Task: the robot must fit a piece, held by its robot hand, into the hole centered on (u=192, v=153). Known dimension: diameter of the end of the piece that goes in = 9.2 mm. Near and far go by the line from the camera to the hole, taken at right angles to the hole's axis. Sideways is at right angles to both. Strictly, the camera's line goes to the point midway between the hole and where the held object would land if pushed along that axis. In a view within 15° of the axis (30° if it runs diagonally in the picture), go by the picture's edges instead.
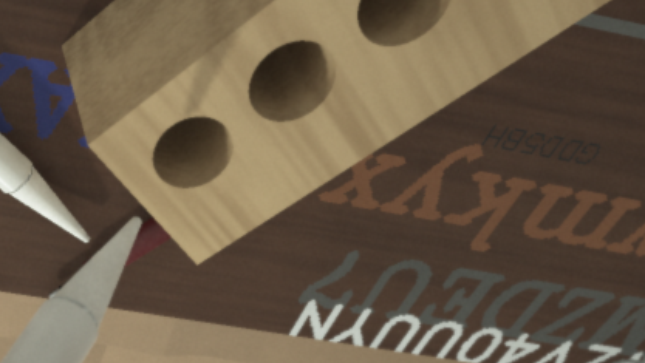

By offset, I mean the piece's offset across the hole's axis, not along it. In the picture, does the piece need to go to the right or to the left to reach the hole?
It needs to go to the right.
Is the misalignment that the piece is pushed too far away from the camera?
Yes
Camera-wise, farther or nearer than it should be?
Farther
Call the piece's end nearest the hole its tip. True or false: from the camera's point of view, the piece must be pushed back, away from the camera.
False
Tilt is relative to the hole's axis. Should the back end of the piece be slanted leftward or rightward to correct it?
It should be slanted rightward.
